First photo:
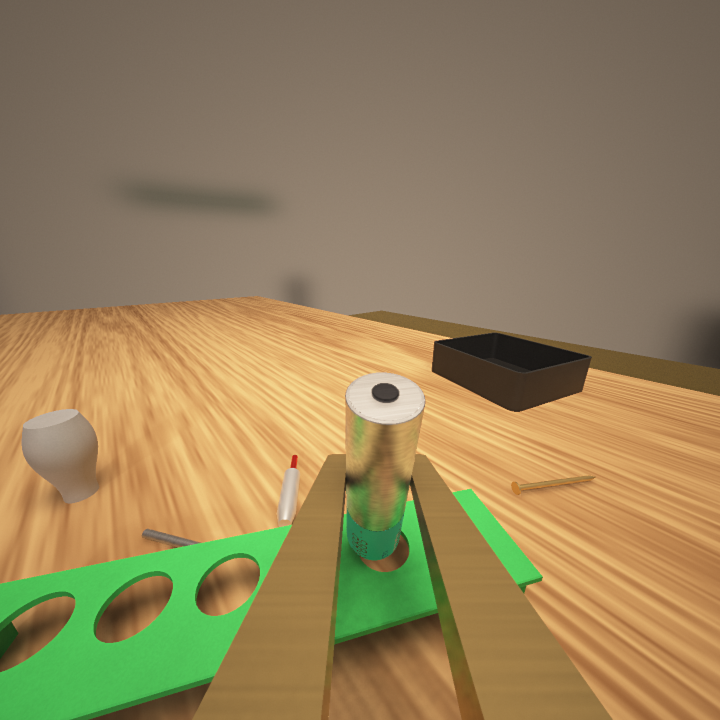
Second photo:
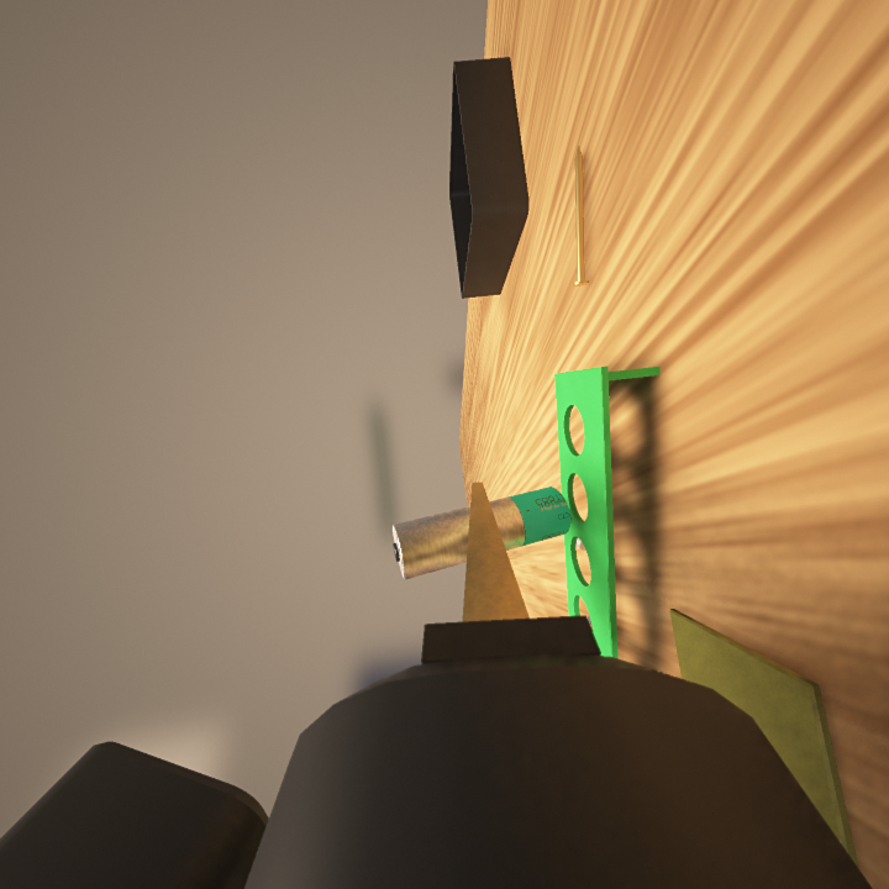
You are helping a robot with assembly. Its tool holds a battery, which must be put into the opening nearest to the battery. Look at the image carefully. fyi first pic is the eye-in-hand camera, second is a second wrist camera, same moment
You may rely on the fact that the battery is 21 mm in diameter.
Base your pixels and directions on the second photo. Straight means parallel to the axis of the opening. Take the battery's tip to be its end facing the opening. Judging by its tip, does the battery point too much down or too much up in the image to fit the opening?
up
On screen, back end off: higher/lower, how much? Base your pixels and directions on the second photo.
Lower, 7°
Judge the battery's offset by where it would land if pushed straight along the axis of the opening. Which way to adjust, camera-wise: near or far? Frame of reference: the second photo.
Near.
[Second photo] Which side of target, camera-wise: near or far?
Far.
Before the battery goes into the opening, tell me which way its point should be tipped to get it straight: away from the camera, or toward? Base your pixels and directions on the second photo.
Toward
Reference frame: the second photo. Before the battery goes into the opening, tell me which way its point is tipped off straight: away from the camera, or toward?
Away
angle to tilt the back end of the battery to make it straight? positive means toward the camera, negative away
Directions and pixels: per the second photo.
-12°
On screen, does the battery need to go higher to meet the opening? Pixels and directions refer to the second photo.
Yes
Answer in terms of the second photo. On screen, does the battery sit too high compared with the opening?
No
